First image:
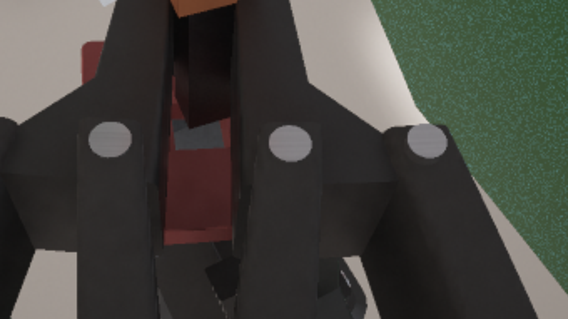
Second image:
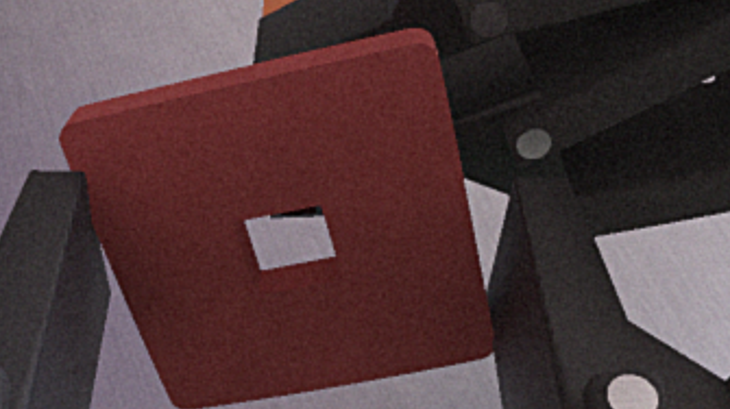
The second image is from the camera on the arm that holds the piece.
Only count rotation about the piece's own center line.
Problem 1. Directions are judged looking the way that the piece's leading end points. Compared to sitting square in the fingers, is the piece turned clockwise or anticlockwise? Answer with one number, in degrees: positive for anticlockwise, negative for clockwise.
15

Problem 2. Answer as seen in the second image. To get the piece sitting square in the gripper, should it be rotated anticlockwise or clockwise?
clockwise

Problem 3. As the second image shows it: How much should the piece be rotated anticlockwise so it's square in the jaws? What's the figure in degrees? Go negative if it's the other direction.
-15
